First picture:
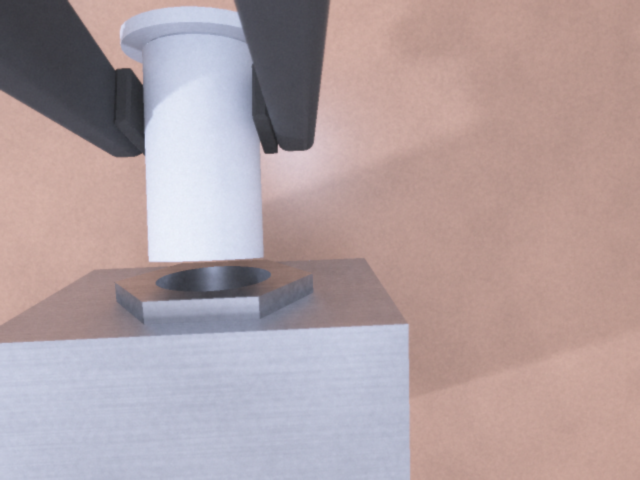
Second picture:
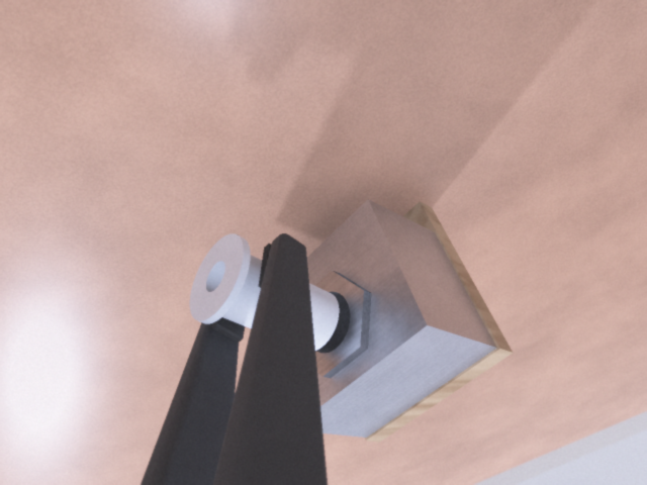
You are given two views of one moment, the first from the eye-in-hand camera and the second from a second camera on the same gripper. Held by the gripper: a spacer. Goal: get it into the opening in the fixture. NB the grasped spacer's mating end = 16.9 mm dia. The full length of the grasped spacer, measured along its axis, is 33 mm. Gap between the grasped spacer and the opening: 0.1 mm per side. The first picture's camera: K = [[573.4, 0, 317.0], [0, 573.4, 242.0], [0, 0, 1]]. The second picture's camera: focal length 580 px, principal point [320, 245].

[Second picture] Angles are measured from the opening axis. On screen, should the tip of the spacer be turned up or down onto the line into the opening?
up
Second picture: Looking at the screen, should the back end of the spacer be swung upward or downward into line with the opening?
downward
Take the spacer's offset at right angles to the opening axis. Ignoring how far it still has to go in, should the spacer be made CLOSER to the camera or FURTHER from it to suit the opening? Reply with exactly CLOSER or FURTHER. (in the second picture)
CLOSER
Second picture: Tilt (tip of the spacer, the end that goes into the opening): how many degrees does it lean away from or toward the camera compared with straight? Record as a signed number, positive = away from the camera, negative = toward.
-6°
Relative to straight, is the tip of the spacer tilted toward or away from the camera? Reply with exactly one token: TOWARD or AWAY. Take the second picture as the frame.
TOWARD
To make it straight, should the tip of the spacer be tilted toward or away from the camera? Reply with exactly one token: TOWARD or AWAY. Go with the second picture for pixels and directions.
AWAY
